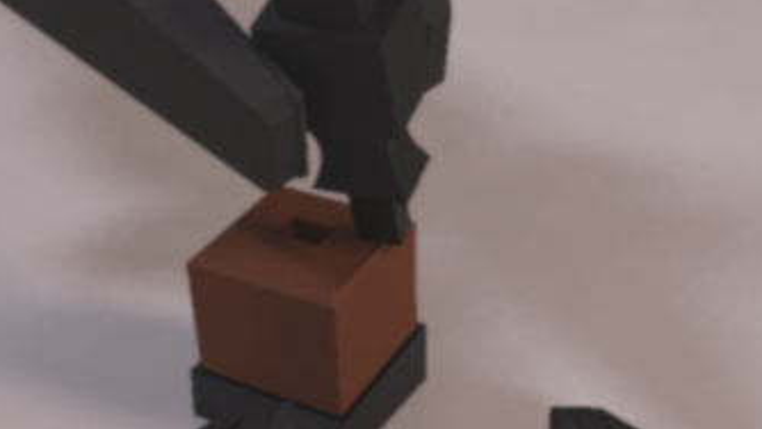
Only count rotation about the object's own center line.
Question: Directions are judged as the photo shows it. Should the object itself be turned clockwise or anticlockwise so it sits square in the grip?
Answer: clockwise
